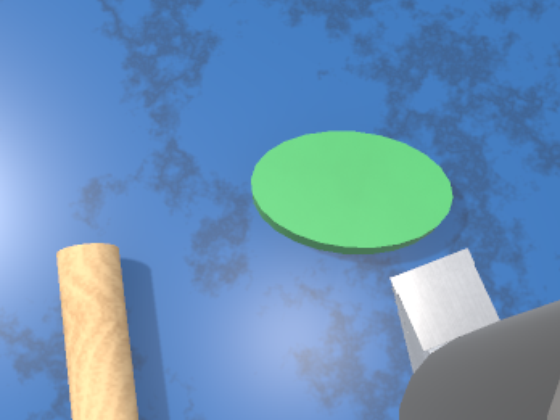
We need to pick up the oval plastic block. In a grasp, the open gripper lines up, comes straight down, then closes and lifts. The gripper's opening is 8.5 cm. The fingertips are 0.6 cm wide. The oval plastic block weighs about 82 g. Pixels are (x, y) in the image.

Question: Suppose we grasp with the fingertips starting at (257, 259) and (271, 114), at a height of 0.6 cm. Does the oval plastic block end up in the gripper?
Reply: No
